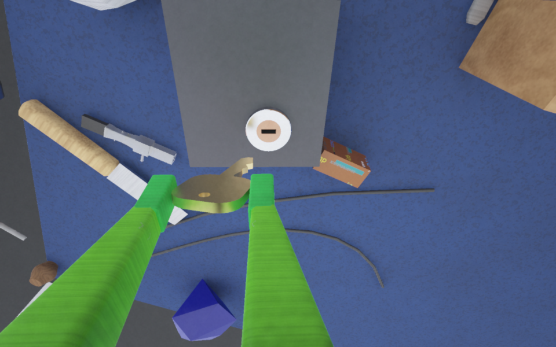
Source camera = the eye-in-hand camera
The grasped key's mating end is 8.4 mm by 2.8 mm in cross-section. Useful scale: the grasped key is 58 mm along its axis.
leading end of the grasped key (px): [250, 160]
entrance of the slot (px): [268, 131]
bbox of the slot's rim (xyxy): [261, 129, 276, 133]
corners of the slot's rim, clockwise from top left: [261, 129], [276, 129], [276, 133], [261, 133]
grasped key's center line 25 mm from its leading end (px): [233, 174]
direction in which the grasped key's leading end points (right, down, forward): [0.22, -0.31, 0.93]
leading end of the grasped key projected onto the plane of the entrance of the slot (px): [251, 141]
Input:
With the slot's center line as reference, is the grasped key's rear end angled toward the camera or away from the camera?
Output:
toward
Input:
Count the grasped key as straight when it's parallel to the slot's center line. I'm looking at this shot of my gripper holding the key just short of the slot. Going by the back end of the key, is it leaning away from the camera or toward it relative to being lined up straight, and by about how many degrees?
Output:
Toward the camera, 14°
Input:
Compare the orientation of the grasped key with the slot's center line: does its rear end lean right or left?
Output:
left
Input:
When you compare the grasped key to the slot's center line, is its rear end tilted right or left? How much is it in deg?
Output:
left, 16 degrees
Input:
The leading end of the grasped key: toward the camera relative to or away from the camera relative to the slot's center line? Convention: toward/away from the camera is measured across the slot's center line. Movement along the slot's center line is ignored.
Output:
away
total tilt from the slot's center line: 21 degrees
